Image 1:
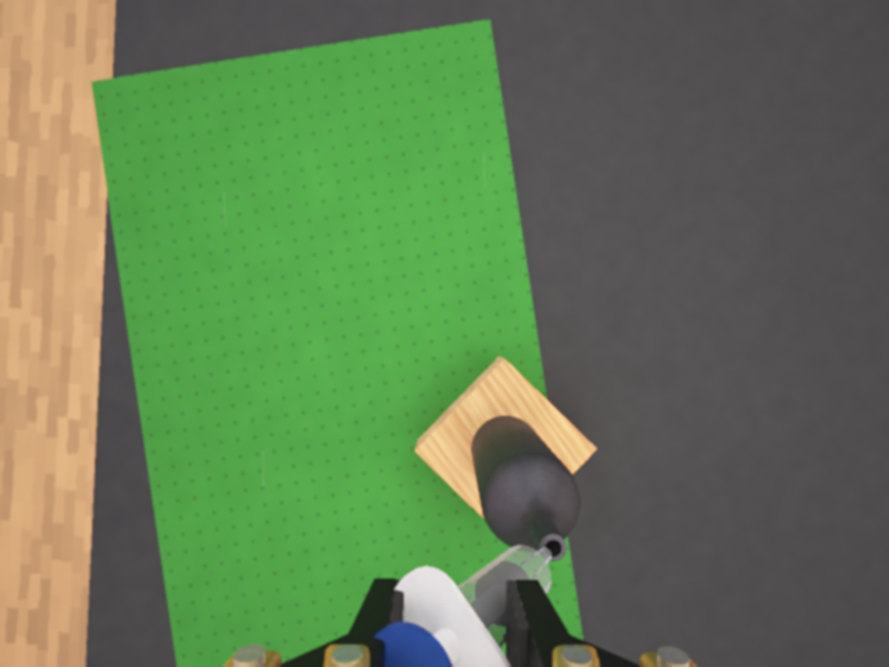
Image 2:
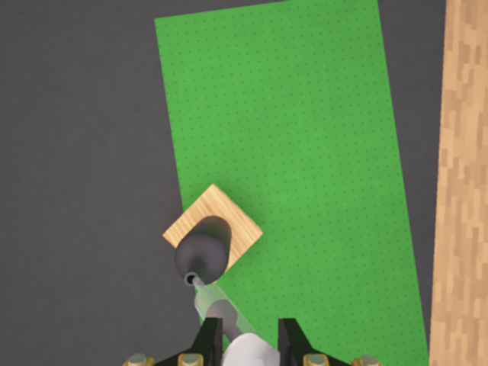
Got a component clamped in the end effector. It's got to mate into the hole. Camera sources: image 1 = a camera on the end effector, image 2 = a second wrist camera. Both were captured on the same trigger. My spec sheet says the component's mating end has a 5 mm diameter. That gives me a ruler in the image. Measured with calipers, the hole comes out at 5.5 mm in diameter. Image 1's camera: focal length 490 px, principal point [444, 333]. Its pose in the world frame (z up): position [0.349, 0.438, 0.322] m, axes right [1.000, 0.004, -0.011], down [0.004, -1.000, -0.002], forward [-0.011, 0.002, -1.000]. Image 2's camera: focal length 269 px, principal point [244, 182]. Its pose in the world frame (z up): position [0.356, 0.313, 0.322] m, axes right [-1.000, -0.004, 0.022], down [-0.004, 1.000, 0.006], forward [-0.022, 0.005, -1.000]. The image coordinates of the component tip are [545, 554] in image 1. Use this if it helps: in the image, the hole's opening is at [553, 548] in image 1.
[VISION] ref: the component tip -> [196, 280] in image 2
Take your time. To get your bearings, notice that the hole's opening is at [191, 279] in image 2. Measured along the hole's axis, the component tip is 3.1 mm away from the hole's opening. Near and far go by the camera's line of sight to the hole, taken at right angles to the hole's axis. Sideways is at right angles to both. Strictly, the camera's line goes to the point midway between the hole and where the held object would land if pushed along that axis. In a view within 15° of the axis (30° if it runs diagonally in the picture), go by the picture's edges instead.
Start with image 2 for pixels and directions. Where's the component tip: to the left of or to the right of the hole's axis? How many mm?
2.6 mm right
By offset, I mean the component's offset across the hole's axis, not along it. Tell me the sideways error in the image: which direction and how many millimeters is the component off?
Right, 2.6 mm
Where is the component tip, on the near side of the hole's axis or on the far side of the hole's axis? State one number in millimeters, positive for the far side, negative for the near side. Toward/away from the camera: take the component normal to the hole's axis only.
-1.9
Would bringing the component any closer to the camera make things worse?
Yes
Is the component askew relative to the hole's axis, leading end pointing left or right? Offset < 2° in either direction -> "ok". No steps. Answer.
Left
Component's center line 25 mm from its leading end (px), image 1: [519, 578]
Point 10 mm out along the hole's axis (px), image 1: [560, 562]
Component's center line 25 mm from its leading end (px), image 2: [212, 303]
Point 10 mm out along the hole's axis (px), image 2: [188, 286]
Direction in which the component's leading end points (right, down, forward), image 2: [-0.47, -0.14, 0.87]
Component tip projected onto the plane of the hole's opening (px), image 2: [196, 278]
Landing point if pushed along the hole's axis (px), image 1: [543, 550]
